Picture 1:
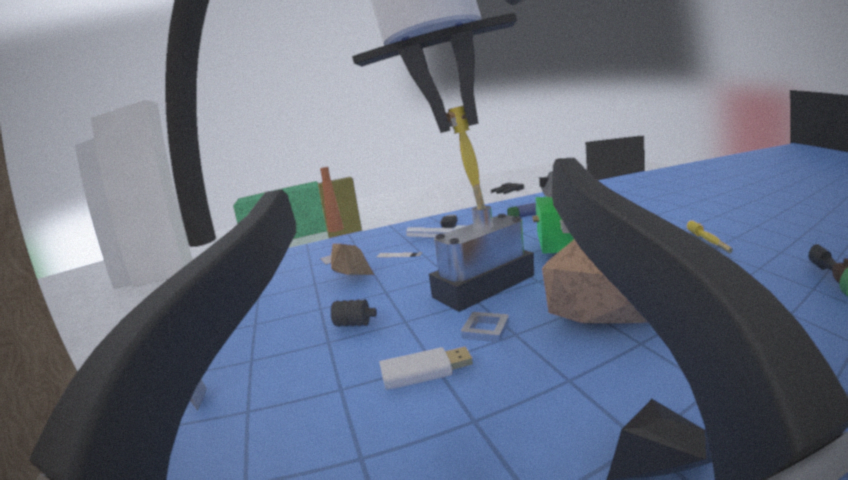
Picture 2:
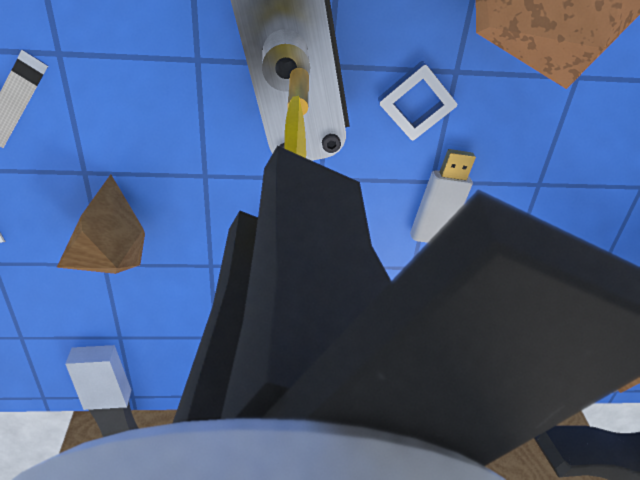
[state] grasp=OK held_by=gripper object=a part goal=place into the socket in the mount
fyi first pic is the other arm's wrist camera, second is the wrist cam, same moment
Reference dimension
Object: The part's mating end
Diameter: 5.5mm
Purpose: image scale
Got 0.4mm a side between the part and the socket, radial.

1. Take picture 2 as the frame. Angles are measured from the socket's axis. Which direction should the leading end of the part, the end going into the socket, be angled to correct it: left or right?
left
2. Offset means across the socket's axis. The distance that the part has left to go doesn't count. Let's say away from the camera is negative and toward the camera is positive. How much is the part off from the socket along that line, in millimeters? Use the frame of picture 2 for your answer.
-2.3 mm
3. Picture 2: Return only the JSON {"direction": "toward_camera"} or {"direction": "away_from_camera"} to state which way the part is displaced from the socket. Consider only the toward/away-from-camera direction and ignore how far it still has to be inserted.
{"direction": "away_from_camera"}
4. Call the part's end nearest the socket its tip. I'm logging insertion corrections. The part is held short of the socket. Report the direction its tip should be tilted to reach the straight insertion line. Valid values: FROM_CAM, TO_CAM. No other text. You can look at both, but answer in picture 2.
FROM_CAM
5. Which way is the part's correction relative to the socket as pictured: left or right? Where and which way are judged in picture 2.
Left
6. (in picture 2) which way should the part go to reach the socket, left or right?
left
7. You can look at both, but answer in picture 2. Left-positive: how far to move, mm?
3.6 mm
